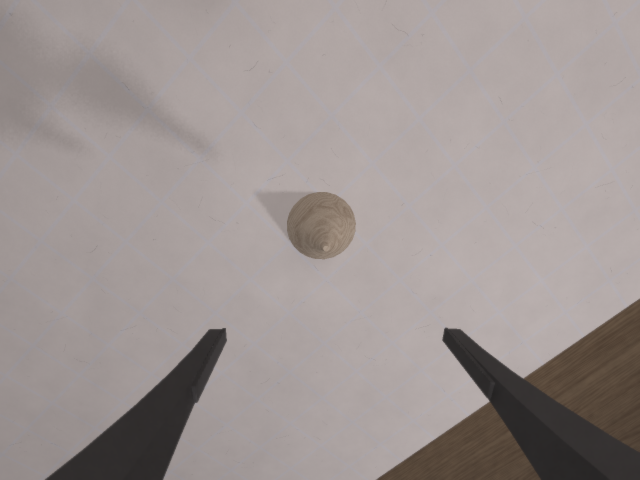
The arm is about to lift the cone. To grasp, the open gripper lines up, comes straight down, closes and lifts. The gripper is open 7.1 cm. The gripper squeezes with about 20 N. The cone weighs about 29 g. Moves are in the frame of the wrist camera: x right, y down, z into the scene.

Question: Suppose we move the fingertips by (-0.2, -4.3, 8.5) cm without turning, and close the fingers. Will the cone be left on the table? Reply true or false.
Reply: true

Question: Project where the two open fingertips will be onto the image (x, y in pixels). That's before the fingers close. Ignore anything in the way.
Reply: (270, 220) and (377, 222)

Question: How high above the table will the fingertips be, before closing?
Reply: 3.4 cm

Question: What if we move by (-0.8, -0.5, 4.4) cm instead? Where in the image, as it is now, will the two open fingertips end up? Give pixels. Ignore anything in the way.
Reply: (243, 291) and (385, 291)

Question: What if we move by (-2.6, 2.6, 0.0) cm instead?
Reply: (146, 415) and (366, 411)
